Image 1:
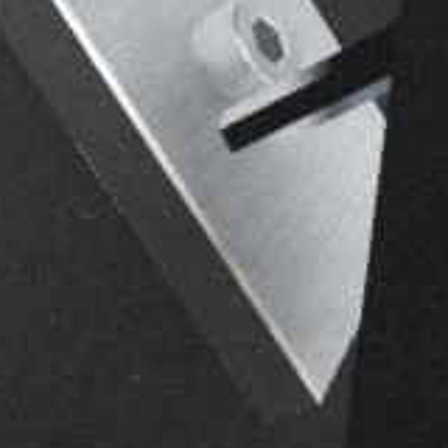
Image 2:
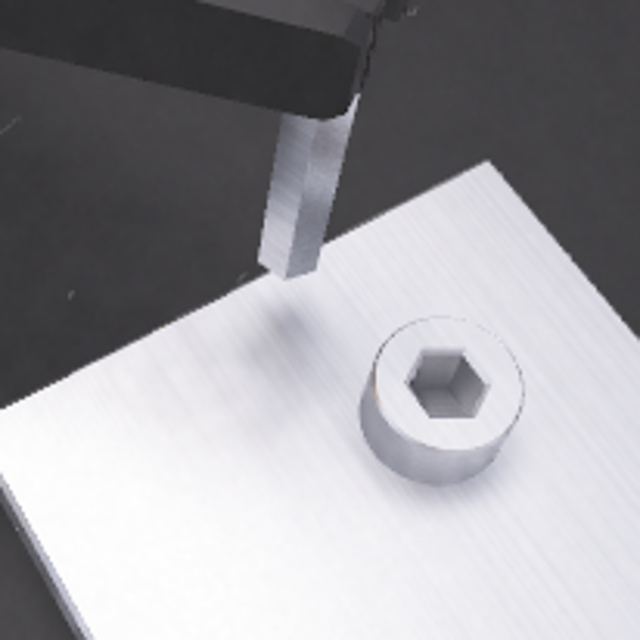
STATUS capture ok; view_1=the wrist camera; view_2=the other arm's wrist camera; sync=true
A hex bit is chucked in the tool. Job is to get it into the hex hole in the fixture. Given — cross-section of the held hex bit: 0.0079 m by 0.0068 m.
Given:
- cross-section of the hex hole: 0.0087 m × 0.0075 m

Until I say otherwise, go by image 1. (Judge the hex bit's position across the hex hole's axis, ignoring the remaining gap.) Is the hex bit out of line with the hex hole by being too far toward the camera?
Yes
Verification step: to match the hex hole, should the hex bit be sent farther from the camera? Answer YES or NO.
YES
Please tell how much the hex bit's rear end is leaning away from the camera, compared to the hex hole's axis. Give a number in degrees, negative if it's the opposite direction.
0
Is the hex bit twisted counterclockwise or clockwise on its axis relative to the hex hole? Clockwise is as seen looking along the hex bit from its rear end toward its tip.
Counterclockwise
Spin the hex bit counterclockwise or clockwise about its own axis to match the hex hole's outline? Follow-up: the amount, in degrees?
19 deg clockwise
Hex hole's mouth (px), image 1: [271, 39]
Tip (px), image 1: [235, 136]
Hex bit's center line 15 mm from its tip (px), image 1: [315, 95]
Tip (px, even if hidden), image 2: [288, 254]
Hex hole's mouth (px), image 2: [448, 382]
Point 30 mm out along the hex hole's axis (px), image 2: [517, 237]
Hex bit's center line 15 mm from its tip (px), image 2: [303, 179]
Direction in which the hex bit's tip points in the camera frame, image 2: [-0.01, 0.44, 0.90]
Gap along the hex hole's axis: 0 mm
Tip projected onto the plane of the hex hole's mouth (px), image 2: [288, 255]
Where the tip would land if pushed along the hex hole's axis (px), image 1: [234, 136]
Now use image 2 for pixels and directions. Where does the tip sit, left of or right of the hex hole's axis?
Left
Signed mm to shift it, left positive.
-22 mm
